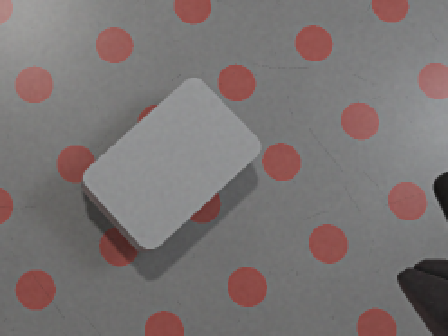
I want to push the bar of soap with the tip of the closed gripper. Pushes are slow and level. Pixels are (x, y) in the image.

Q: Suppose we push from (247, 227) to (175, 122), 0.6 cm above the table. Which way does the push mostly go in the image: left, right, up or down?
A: up

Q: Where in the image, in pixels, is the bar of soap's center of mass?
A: (168, 166)

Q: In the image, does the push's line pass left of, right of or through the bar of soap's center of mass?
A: Right of it

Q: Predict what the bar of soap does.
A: It slides, and turns counterclockwise by about 40° (seen from above).
